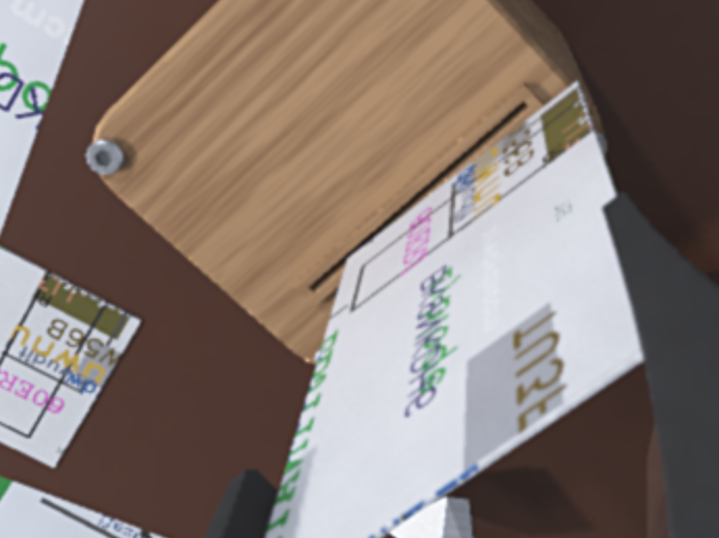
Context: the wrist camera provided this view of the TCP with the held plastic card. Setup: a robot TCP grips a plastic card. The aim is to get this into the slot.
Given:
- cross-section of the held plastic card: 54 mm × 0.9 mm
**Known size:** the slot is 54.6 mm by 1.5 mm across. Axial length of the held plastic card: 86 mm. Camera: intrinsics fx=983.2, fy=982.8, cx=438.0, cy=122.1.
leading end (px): [459, 174]
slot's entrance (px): [415, 200]
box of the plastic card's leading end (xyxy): [353, 85, 573, 257]
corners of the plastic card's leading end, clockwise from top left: [353, 253], [570, 85], [573, 89], [356, 257]
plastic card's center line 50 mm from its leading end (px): [451, 311]
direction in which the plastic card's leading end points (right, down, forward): [0.04, -0.31, 0.95]
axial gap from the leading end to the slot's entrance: 1.5 mm
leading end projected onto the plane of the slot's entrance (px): [459, 171]
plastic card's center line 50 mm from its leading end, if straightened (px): [462, 316]
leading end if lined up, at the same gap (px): [415, 203]

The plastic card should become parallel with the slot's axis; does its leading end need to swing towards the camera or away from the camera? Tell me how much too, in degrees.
towards, 1 degree

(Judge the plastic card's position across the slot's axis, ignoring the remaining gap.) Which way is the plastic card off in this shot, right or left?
It's off to the right.

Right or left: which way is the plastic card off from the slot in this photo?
It's off to the right.

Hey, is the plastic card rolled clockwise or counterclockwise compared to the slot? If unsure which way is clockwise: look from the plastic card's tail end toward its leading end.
clockwise

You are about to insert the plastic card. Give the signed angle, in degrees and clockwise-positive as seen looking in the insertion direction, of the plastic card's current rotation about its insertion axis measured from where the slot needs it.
+3°

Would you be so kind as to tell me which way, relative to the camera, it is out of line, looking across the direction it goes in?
Toward the camera

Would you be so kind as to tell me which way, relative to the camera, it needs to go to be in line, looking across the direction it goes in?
Away from the camera

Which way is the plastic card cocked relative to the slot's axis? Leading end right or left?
right

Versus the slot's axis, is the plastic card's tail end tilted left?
yes
